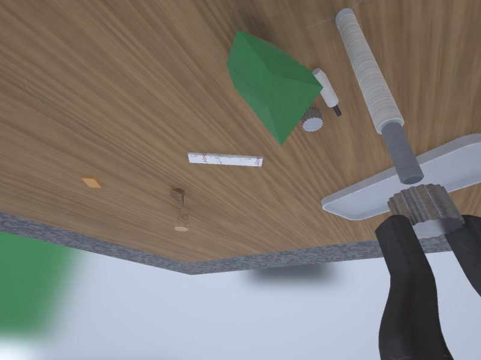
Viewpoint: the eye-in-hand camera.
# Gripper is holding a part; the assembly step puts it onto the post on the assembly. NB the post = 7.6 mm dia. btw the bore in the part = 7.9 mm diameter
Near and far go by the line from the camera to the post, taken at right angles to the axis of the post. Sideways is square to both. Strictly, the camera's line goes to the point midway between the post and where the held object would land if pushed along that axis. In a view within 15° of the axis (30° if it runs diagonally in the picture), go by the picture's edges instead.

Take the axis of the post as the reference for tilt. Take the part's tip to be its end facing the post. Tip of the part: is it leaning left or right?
Left.
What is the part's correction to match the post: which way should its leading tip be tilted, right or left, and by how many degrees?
Right, 3.6 degrees
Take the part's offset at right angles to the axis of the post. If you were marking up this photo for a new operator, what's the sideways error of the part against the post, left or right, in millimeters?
Left, 1.4 mm
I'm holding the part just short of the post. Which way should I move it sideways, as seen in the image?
Right.
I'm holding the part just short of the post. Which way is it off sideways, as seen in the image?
Left.
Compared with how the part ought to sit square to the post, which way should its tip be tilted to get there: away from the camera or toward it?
Toward it
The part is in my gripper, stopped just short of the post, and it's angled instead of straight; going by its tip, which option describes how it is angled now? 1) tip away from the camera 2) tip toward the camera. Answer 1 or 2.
1
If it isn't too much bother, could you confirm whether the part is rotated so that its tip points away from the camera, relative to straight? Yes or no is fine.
Yes
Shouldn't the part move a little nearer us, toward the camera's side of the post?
Yes
